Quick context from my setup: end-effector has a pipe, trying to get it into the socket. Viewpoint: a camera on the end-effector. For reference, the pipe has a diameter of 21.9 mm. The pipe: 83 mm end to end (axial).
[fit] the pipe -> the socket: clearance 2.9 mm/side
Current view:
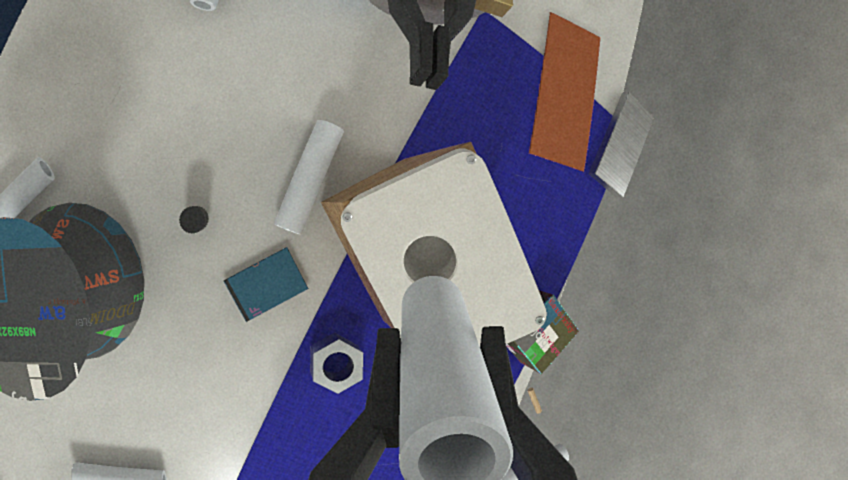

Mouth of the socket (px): (430, 261)
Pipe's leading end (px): (432, 305)
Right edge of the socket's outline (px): (456, 260)
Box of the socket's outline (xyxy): [403, 236, 456, 286]
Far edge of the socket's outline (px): (431, 286)
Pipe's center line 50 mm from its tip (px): (443, 378)
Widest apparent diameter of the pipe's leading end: 62 px
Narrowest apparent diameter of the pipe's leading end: 57 px
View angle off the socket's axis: 18°
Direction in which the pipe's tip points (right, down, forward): [-0.04, -0.23, 0.97]
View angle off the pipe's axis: 22°
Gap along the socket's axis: 78 mm
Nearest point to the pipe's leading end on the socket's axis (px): (433, 328)
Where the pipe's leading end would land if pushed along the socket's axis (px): (429, 245)
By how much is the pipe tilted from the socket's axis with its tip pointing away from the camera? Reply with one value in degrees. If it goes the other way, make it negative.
1
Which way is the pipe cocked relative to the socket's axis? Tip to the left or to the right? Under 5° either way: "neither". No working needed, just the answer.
neither
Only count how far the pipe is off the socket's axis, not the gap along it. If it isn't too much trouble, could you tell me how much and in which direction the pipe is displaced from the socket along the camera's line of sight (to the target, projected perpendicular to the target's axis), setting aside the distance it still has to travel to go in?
9 mm toward the camera
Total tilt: 2°
